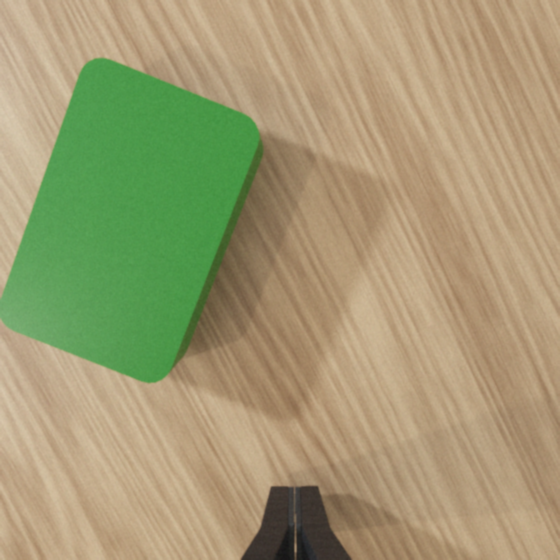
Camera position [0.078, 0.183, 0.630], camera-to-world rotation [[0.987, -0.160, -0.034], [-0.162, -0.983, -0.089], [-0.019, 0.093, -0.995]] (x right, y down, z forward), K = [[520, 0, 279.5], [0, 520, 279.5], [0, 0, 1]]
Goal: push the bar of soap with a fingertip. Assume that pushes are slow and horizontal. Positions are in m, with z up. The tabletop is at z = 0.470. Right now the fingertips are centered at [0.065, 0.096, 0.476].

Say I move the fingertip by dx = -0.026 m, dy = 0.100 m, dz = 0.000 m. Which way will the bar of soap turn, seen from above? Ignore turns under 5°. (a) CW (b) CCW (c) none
c

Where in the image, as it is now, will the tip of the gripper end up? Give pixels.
[154, 209]
